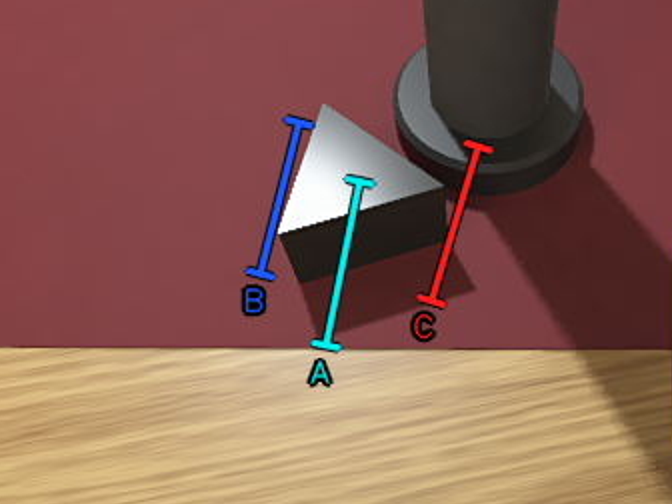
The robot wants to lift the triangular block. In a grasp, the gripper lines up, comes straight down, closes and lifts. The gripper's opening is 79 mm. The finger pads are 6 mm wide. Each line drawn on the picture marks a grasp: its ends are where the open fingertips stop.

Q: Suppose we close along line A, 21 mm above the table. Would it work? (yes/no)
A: no
